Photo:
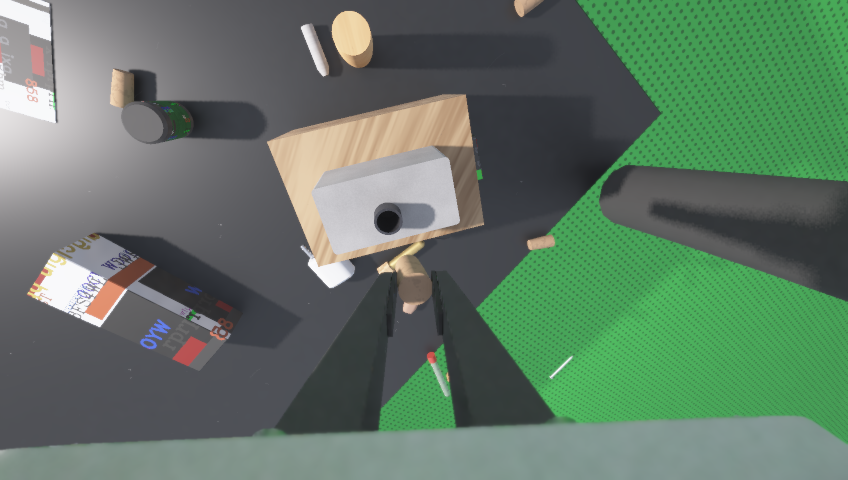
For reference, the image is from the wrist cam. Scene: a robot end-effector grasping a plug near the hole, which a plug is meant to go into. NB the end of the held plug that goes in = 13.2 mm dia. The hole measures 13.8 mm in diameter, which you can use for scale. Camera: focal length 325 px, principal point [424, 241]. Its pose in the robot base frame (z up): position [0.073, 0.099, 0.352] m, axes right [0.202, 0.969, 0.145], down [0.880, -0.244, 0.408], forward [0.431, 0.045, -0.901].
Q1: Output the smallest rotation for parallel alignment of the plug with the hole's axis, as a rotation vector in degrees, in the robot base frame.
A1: [3, 7, 0]
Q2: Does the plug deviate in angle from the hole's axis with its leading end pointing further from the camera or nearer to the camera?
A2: Further
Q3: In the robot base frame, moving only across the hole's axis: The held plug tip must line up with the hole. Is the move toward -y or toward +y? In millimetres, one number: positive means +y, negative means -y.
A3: -5.5
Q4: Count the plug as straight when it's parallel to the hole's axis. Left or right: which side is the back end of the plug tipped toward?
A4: Right
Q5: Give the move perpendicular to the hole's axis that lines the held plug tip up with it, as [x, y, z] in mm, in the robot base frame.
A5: [-7.4, -5.5, 0.0]
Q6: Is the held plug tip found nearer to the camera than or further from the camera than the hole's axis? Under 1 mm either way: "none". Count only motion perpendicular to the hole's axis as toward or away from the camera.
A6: Further
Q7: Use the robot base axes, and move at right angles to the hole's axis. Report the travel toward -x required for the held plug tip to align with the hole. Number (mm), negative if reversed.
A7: +7.4
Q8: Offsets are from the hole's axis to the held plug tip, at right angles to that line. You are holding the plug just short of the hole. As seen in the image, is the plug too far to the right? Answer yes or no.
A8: Yes
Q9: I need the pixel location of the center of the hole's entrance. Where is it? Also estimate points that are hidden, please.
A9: [388, 221]
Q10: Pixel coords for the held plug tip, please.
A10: [407, 266]
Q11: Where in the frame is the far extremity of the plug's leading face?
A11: [409, 277]
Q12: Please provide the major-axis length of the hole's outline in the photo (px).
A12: 24 px
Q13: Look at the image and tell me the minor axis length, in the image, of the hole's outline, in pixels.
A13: 22 px
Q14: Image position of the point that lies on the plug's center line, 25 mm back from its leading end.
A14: [415, 287]
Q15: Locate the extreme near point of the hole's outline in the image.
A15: [386, 210]
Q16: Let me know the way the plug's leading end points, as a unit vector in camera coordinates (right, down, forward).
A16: [-0.17, -0.28, 0.95]
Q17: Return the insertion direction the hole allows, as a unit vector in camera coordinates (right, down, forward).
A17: [-0.14, -0.41, 0.90]
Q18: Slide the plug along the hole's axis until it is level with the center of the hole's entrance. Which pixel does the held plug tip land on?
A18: [400, 230]
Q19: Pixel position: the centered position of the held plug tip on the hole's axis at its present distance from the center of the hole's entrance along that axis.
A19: [392, 255]
